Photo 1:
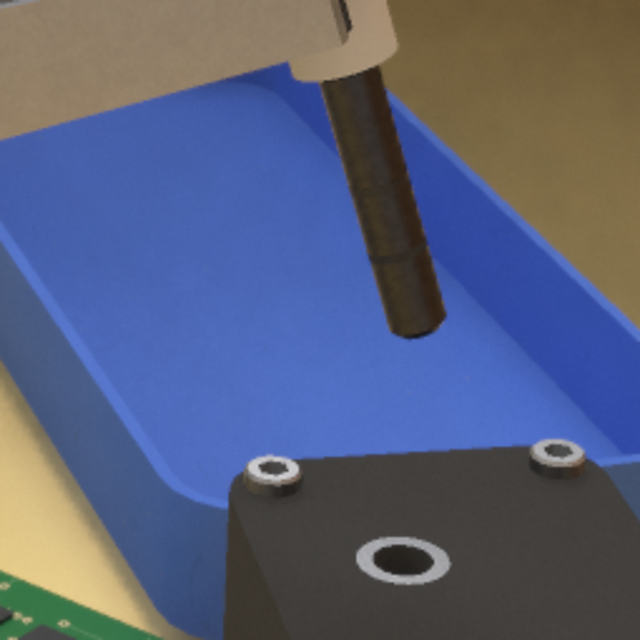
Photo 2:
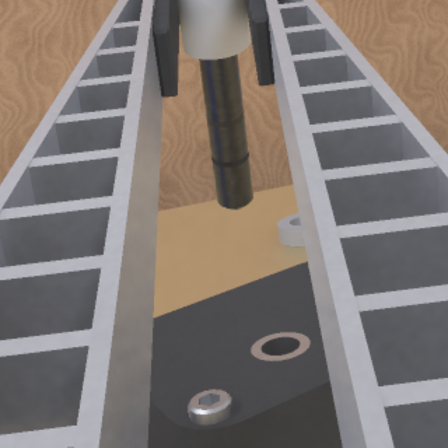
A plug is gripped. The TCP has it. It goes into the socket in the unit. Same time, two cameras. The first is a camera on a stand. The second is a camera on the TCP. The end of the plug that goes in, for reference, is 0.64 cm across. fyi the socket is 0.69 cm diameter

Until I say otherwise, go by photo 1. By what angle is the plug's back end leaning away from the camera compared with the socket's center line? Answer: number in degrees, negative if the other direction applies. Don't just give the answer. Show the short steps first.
If it were straight, the plug would be seen about 65° from end-on
It's seen about 68° from end-on
Its back end leans 68 - 65 = 3° away from the camera, so its tip points towards the camera
Final answer: 3
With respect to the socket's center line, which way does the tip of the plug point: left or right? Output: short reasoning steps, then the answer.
Tip at (420, 330)
20 mm back along its center line: (371, 153)
If it were straight, that would be at (434, 150)
The difference has a component of 63.6 px left
At about 9.79 px/mm, that's 63.6 / 9.79 = 6.5 mm
Its back end leans asin(6.5 / 20) = 19° that way, so its tip points right
Final answer: Right
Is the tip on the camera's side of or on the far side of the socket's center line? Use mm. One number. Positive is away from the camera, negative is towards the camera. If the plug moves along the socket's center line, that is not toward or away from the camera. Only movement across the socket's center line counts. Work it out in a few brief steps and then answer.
Photo 1: tip at (420, 330), socket at (403, 560)
Photo 2: tip at (235, 202), socket at (280, 346)
Let g be the gap along the axis, d the offset away from photo 1's camera, and s the offset to the right in photo 1
s ≈ -0.2 mm
In photo 1 it looks 24.5 mm out along the axis: 0.87 g + 0.5 d = 24.5
In photo 2 it looks -4.0 mm across the axis (right is positive): -0.98 d - 0.19 s = -4.0
Solving: g = 25.8 mm, d = 4.1 mm
Final answer: 4.1
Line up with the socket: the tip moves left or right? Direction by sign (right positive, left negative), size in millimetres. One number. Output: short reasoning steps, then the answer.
Tip at (420, 330), socket at (403, 560)
Gap along the axis ≈ 25.8 mm
Pushed straight in, it lands at (402, 541)
Its miss has a component of 1.8 px left
Scale that way ≈ 9.04 px/mm
Offset = 1.8 / 9.04 = 0.2 mm
Final answer: 0.2
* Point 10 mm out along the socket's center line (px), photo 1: (409, 480)
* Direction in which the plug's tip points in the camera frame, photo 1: [0.26, 0.83, 0.50]
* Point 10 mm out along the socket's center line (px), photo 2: (272, 288)
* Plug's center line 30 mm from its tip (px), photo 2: (216, 44)
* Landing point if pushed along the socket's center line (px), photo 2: (257, 352)
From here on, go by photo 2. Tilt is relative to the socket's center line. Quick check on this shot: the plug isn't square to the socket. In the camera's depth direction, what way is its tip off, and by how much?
Away from the camera, 19°
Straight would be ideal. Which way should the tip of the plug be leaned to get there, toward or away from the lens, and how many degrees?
Toward the lens, 19°
